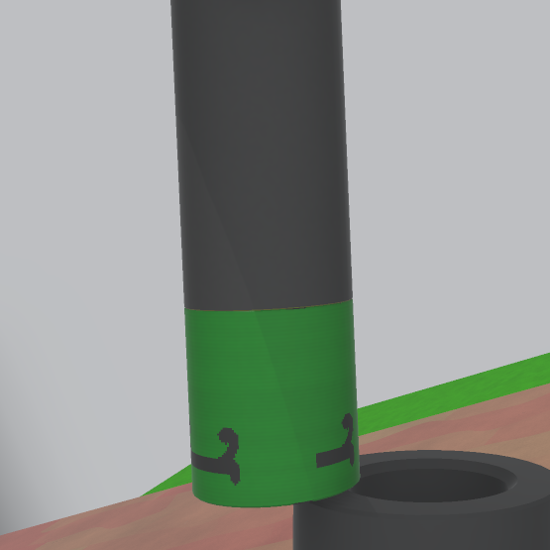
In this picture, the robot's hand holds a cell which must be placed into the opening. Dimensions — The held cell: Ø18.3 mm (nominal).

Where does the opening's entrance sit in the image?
(428, 478)
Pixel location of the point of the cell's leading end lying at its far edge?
(283, 466)
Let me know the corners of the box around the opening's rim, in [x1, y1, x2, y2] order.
[348, 460, 508, 499]
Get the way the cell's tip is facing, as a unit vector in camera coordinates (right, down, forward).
[0.04, 1.00, 0.03]
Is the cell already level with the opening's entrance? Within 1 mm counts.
Yes
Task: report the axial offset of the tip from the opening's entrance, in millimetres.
1 mm
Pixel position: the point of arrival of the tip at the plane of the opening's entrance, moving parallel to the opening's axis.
(277, 491)
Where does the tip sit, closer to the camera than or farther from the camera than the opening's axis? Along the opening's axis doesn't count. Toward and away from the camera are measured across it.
Closer
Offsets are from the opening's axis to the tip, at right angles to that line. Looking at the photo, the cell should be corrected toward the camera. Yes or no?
No
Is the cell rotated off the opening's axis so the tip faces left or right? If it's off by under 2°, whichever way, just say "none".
Right
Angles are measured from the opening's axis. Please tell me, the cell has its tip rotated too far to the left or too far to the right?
Too far to the right.
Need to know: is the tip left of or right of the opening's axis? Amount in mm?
Left, 17 mm
